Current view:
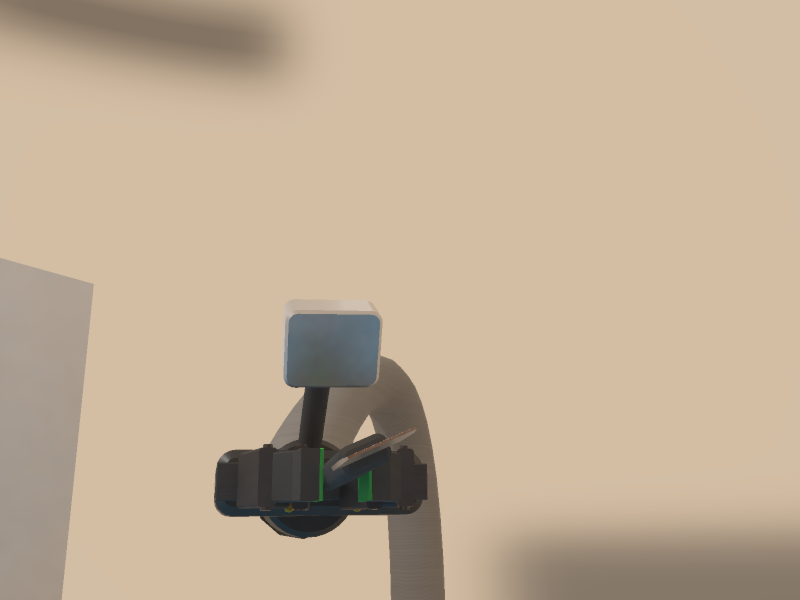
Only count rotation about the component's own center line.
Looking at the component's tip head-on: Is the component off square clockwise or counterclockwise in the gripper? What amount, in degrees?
23.5 degrees counterclockwise
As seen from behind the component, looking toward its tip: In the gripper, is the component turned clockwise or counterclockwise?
Clockwise
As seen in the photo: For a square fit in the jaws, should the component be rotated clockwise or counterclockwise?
Clockwise
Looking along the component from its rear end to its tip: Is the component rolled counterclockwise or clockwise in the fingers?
Clockwise
